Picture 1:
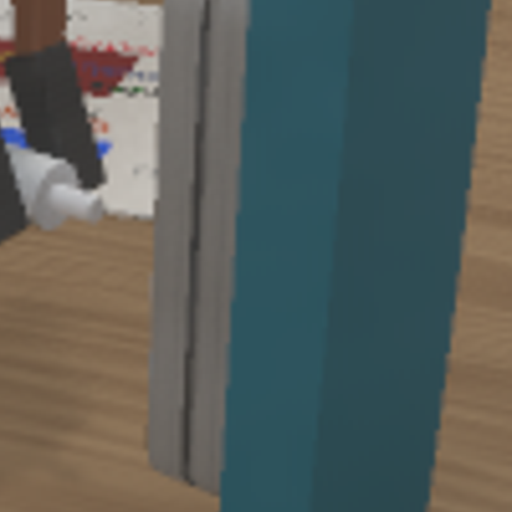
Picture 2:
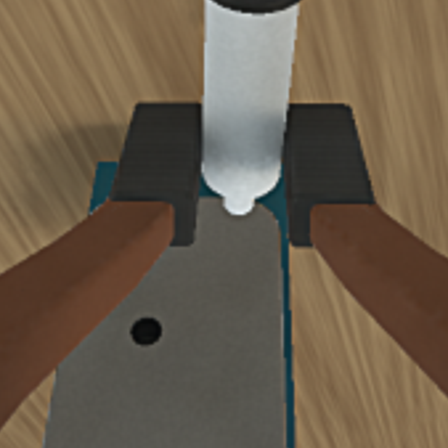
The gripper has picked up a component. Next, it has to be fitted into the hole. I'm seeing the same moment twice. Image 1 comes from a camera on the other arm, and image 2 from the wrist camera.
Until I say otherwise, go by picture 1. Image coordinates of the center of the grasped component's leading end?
(96, 210)
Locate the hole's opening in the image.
(204, 282)
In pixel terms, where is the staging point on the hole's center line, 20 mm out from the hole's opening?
(87, 242)
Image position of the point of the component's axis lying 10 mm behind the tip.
(45, 192)
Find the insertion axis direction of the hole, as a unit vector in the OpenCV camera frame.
[0.83, 0.30, -0.48]
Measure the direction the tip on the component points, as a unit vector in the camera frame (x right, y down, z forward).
[0.81, 0.31, -0.51]
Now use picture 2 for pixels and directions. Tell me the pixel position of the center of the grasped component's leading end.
(238, 202)
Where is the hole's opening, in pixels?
(146, 330)
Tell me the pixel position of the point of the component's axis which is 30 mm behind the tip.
(249, 50)
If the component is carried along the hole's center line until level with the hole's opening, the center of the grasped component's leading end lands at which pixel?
(237, 313)
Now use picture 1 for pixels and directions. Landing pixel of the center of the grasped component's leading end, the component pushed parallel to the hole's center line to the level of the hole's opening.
(258, 264)
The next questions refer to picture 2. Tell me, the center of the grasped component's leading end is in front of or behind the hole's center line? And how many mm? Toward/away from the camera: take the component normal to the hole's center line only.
Behind, 1.9 mm
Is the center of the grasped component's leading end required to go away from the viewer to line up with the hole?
No
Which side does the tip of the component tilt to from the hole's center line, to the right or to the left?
Left
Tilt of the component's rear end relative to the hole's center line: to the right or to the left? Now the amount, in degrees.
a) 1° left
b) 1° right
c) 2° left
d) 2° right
d
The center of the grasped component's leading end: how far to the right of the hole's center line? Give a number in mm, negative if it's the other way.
15.1
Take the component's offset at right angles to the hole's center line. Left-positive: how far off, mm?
-15.1 mm
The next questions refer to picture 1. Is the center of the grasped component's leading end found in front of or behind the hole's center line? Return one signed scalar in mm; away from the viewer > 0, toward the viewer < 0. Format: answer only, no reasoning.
14.4
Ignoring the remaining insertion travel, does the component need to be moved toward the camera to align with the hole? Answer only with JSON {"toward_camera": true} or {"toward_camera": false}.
{"toward_camera": true}
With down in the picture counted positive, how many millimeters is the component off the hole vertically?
-4.9 mm
